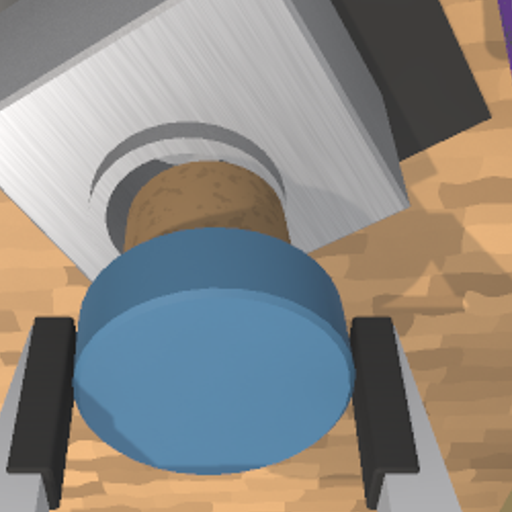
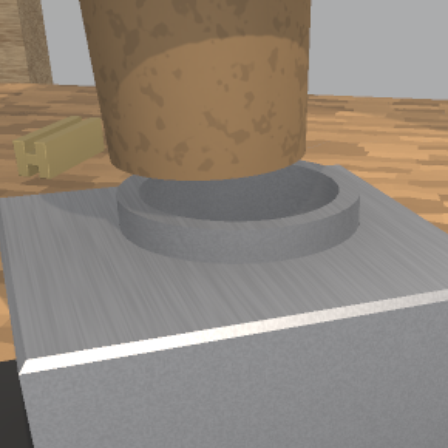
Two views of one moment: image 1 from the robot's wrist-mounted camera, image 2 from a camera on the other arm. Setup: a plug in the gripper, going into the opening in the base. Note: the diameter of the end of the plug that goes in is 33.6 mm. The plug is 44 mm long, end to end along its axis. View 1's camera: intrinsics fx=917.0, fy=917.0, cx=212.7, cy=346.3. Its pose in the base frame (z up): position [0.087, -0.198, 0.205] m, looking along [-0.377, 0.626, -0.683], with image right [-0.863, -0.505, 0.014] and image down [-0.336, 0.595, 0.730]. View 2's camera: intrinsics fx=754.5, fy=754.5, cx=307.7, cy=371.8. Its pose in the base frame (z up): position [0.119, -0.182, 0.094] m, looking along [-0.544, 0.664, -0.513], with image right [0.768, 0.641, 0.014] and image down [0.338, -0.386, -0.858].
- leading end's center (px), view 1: (206, 226)
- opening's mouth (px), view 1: (188, 222)
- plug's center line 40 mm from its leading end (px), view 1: (213, 376)
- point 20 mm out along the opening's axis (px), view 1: (187, 288)
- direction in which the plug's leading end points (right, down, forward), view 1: [-0.04, -0.73, 0.69]
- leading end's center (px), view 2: (208, 152)
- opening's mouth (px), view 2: (239, 187)
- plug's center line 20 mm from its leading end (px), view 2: (198, 16)
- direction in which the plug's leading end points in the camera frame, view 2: [0.01, 0.86, 0.52]
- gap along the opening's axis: 7.0 mm
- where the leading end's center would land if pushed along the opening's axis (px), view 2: (211, 194)
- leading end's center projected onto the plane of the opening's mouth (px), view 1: (205, 204)

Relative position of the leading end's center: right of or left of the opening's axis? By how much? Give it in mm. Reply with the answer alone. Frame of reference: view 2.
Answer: left, 4.9 mm

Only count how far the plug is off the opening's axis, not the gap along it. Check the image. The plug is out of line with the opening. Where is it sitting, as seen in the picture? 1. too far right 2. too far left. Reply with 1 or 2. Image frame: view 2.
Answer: 2

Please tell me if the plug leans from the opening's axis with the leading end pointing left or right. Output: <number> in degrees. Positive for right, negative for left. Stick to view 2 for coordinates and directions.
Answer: 1

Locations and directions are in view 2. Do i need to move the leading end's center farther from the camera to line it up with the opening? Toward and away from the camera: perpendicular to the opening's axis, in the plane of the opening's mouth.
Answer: yes

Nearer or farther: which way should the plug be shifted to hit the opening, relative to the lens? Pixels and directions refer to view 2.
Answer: Farther

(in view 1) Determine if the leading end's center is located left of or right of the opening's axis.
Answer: right

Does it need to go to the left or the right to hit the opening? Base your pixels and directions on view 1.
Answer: left
